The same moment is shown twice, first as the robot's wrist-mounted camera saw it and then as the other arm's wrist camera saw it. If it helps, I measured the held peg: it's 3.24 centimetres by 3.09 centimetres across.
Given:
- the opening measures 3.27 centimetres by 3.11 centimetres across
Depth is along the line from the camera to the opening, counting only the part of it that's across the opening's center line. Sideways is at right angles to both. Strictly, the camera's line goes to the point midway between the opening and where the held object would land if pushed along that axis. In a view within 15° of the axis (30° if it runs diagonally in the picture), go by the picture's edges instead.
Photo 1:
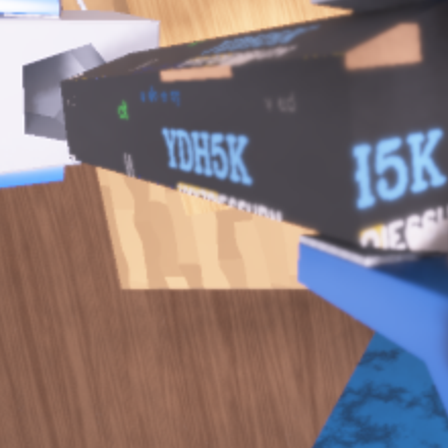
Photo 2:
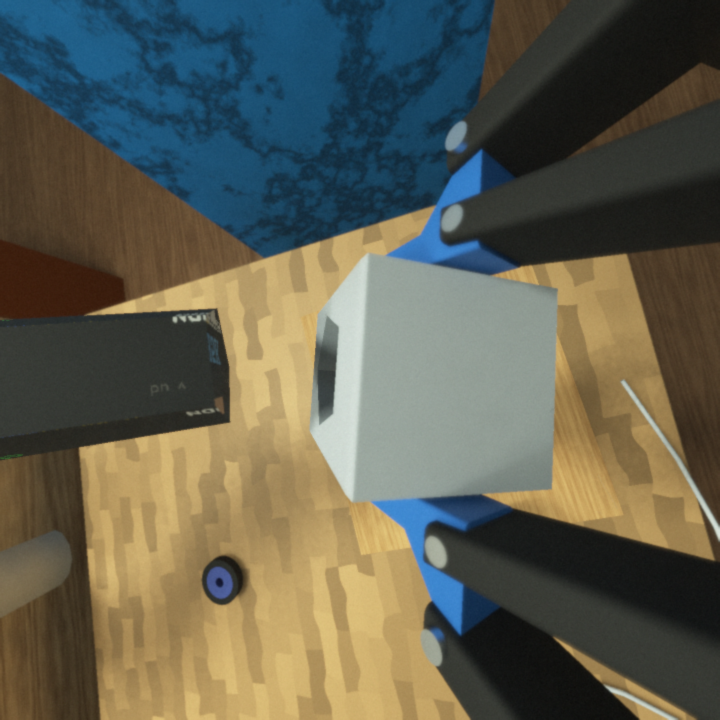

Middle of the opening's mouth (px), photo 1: (73, 96)
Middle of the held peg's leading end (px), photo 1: (118, 113)
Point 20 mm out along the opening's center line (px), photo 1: (95, 109)
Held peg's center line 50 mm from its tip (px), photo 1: (199, 118)
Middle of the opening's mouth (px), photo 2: (326, 369)
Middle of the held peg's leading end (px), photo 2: (220, 363)
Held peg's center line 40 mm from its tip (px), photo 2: (24, 384)
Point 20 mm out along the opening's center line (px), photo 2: (249, 364)
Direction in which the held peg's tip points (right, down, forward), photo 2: [0.95, -0.11, 0.30]
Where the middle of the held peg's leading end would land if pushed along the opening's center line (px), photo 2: (323, 370)
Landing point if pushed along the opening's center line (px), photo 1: (86, 95)
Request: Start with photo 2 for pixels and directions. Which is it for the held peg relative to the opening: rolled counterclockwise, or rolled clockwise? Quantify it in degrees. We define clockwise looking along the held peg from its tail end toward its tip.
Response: Counterclockwise, 2.4°
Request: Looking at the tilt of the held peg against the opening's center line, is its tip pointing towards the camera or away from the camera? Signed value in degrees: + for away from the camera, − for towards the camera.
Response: +1.0
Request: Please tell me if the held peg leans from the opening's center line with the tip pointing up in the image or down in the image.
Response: Up
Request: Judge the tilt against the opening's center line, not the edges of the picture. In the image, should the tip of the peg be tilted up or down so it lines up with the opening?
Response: down
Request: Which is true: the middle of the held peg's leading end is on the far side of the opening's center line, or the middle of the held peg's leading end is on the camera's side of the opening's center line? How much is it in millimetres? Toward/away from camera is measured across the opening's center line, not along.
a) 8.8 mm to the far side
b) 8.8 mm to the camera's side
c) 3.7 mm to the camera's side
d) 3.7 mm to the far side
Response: d
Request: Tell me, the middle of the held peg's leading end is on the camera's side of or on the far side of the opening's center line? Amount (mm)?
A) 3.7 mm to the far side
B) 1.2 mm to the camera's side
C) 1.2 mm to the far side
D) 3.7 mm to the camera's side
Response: A
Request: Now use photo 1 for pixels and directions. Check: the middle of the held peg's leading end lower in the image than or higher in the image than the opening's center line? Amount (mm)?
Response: Higher, 2.3 mm
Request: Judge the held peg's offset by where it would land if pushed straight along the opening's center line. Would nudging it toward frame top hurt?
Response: Yes
